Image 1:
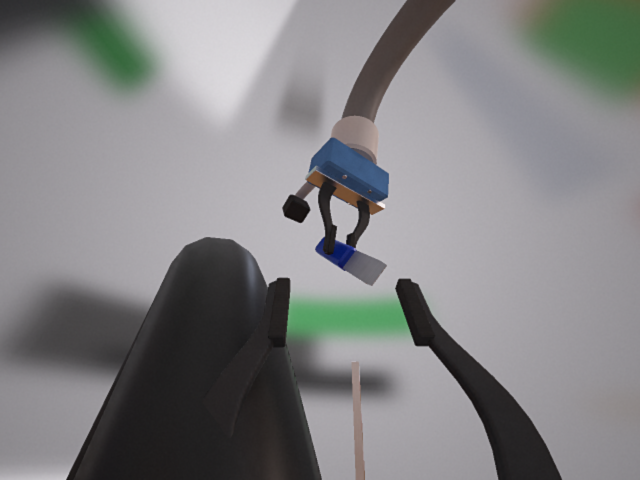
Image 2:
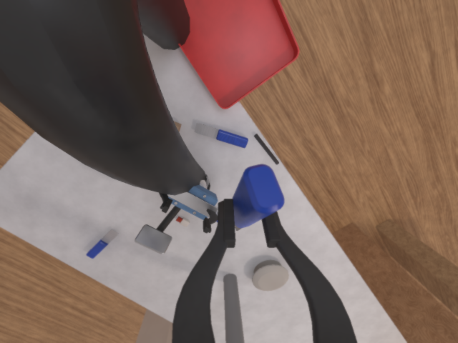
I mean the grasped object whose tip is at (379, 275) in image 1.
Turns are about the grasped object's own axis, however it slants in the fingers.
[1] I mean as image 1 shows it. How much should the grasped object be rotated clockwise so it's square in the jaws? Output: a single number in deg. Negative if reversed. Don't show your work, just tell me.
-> -16
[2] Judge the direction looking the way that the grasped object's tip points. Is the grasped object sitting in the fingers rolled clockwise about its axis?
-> no
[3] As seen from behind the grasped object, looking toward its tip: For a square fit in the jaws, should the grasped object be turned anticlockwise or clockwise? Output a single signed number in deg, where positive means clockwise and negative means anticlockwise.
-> 16
